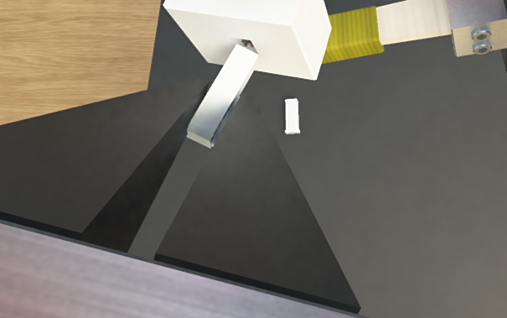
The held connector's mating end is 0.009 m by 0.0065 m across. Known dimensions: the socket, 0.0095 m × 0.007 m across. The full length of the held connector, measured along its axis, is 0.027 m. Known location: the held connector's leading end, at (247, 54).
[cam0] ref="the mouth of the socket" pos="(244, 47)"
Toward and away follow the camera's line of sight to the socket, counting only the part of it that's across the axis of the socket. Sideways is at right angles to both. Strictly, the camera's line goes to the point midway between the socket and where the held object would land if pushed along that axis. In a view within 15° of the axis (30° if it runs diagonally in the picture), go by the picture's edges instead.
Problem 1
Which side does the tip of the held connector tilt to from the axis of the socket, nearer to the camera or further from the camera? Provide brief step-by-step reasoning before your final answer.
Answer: Tip at (247, 54)
20 mm back along its center line: (211, 116)
If it were straight, that would be at (221, 119)
The difference has a component of 1.6 px further from the camera
At about 1.06 px/mm, that's 1.6 / 1.06 = 1.5 mm
Its rear end leans asin(1.5 / 20) = 4° that way, so its tip points nearer to the camera
Answer: Nearer
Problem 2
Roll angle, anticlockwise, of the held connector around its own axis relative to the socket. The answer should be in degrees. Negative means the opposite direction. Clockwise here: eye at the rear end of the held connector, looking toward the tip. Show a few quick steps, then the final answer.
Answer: Across its tip, its midline runs from (236, 49) to (257, 60)
Matched to the socket, that would run from (237, 51) to (257, 58)
So it's rolled about 23° clockwise
Answer: -23
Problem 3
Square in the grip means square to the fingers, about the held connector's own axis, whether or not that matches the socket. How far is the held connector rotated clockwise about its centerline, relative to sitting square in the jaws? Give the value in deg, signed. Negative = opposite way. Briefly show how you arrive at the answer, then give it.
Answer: Across its tip, its midline runs from (236, 49) to (257, 60)
Square in the fingers, that would run from (236, 49) to (257, 60)
So it's rolled about 0°
Answer: 0
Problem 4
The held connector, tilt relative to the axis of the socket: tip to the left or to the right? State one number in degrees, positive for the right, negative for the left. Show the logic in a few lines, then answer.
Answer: Tip at (247, 54)
20 mm back along its center line: (211, 116)
If it were straight, that would be at (221, 119)
The difference has a component of 11.3 px to the left
At about 3.91 px/mm, that's 11.3 / 3.91 = 2.9 mm
Its rear end leans asin(2.9 / 20) = 8° that way, so its tip points to the right
Answer: 8
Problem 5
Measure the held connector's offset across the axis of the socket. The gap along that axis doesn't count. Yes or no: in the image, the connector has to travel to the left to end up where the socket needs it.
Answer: Yes
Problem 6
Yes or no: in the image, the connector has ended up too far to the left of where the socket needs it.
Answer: No
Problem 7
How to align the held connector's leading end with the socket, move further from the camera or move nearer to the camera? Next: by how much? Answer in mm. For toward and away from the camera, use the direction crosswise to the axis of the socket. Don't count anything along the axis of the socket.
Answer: Nearer, 0.3 mm
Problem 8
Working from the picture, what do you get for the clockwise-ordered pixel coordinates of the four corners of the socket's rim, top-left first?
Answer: (227, 36), (250, 40), (260, 57), (238, 54)
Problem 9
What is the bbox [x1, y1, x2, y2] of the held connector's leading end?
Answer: [236, 43, 258, 65]
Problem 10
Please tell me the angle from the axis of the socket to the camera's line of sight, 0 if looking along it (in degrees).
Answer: 65°
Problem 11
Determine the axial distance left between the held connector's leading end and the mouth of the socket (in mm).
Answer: 1.7 mm
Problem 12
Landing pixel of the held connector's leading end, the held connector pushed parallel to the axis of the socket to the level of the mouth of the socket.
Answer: (249, 49)
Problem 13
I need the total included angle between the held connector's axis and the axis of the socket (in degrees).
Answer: 9°
